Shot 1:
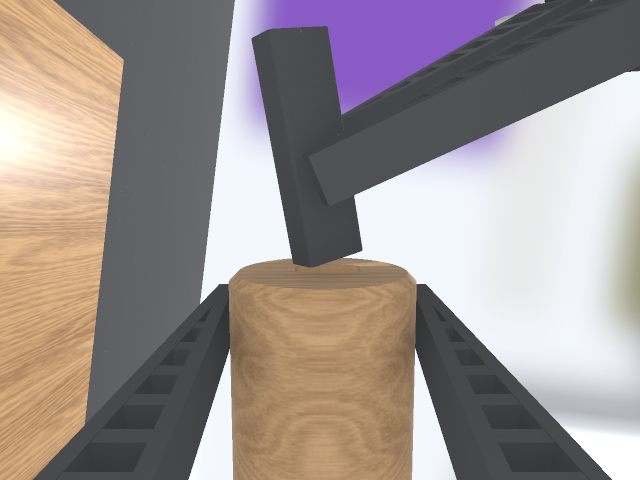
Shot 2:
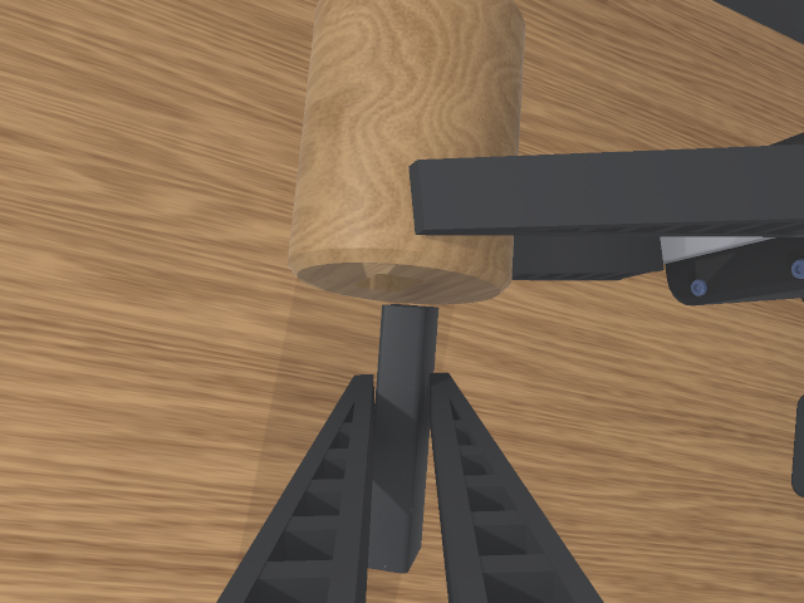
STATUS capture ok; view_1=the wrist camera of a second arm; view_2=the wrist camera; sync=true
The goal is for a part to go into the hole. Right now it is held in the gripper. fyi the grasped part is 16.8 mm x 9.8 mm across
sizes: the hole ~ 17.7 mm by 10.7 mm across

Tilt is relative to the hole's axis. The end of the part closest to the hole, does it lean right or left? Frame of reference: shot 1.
It leans right.

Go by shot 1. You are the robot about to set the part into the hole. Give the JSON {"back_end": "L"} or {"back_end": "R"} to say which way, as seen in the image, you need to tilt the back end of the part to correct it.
{"back_end": "R"}

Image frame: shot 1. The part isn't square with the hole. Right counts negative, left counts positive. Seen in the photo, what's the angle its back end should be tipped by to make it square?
-10°

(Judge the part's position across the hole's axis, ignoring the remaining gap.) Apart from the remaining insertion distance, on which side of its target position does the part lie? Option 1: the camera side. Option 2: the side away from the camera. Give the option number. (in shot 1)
1

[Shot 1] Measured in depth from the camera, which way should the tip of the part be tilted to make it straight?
Toward the camera

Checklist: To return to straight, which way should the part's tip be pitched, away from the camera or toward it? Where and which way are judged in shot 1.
The tip should be pitched 5° toward the camera.

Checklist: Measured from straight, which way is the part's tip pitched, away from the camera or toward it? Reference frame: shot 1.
The tip is pitched 5° away from the camera.
